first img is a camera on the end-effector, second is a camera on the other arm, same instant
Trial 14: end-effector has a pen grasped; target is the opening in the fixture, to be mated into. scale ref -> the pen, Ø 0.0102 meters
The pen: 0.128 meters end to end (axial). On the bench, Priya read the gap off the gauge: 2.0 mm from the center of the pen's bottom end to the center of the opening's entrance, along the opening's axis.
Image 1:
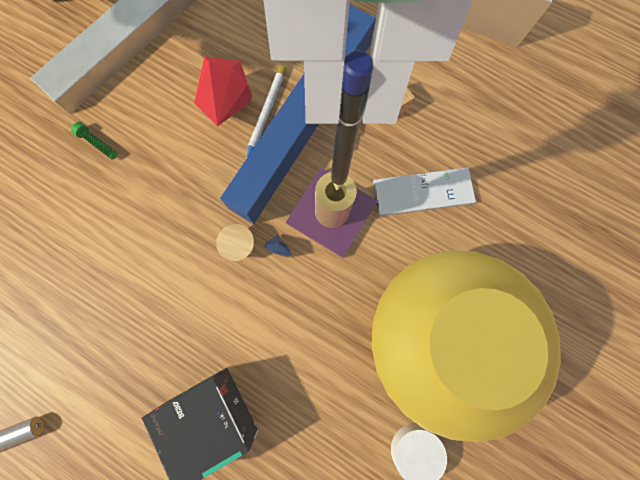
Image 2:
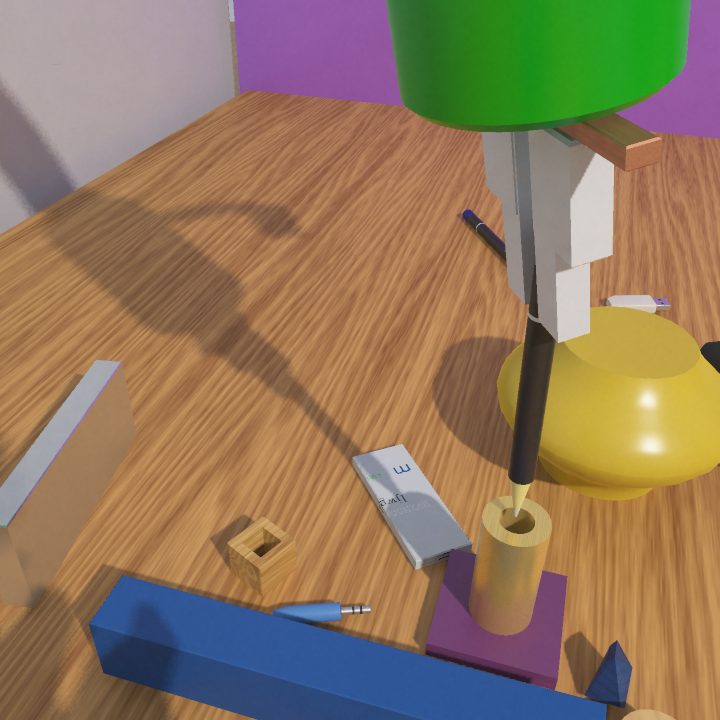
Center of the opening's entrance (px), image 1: (335, 191)
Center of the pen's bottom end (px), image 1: (336, 189)
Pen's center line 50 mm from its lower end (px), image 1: (342, 158)
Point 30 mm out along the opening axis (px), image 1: (338, 176)
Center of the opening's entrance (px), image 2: (516, 520)
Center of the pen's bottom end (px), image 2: (515, 515)
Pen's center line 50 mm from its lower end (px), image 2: (529, 419)
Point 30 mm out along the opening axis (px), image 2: (527, 464)
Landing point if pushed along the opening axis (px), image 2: (515, 519)
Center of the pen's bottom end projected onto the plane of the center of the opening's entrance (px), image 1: (336, 190)

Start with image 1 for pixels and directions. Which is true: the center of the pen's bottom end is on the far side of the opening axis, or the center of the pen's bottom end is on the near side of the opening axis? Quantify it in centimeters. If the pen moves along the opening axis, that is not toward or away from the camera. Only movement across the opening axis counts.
Far side, 0.1 cm

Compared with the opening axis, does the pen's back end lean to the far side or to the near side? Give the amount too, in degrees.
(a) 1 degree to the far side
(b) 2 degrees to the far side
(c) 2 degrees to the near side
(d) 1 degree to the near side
b
